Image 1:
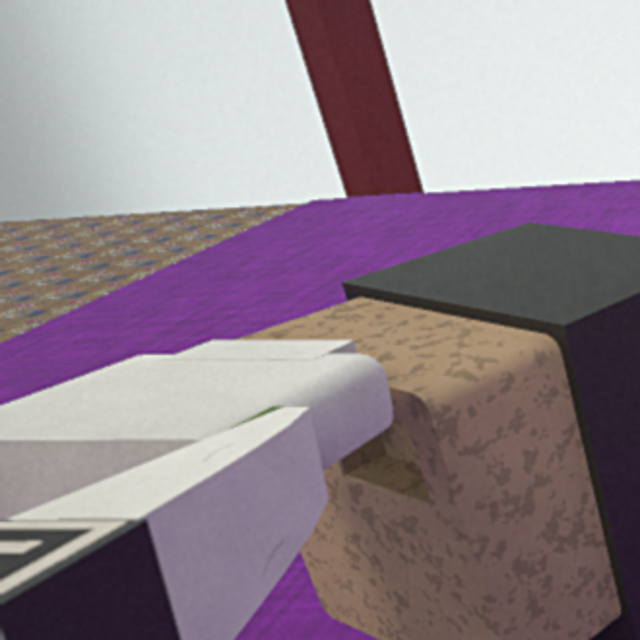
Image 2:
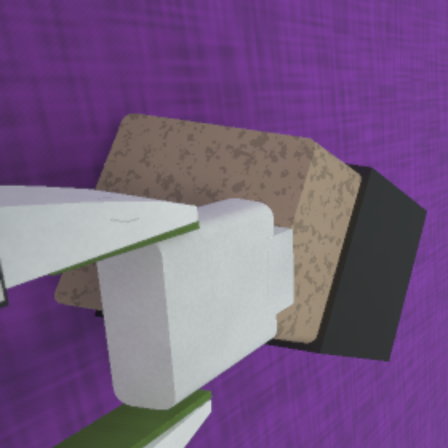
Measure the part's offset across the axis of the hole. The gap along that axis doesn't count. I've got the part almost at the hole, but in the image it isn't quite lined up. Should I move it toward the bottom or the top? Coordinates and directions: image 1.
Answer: bottom

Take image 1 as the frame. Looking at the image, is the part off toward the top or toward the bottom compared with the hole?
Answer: It's off toward the top of the image.

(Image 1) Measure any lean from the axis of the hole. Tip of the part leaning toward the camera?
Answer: No

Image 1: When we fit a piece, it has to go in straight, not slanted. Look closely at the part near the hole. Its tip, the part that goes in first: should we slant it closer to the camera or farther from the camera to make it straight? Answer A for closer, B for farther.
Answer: A

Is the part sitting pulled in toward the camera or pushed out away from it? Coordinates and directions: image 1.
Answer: Pulled in toward the camera, 6.6 mm.

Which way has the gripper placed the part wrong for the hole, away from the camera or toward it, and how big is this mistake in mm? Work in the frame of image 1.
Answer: Toward the camera, 6.6 mm.
